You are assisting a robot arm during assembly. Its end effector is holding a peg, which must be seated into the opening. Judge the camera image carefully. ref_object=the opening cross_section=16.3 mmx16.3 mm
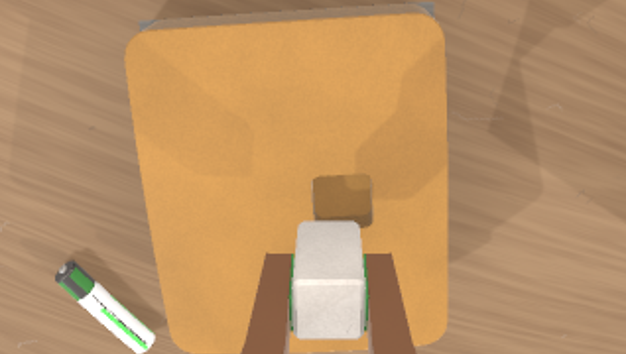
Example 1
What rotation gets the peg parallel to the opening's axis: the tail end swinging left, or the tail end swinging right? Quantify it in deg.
Left, 0.3°
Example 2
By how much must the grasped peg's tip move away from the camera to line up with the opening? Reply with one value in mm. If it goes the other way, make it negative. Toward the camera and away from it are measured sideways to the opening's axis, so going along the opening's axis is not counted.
-6.6
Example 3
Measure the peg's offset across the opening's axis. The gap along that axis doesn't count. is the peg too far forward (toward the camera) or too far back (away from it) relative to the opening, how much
too far back, 6.6 mm
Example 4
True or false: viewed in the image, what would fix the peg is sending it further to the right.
True
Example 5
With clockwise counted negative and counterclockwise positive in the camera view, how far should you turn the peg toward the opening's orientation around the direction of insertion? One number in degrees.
+3.7°
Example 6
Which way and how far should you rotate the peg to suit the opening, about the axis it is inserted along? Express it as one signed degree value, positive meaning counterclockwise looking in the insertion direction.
+3.7°
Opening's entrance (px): (342, 202)
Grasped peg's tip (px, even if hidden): (328, 246)
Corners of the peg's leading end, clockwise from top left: (301, 223), (355, 223), (354, 269), (302, 269)
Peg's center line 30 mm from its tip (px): (328, 306)
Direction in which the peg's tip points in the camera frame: [0.00, -0.15, 0.99]
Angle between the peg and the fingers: 11.6°
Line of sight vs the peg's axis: 26.4°
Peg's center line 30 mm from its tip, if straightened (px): (328, 310)
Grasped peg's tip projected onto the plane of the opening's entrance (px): (328, 224)
